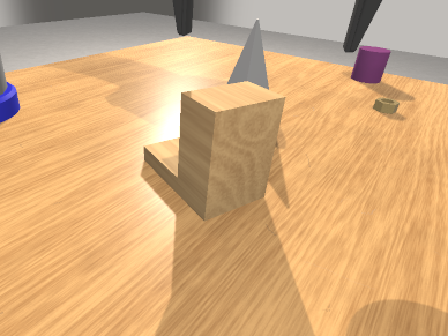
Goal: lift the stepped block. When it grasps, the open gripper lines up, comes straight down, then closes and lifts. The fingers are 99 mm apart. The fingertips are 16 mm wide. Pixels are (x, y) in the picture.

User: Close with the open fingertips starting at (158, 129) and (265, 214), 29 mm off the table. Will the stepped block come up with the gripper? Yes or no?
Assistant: Yes
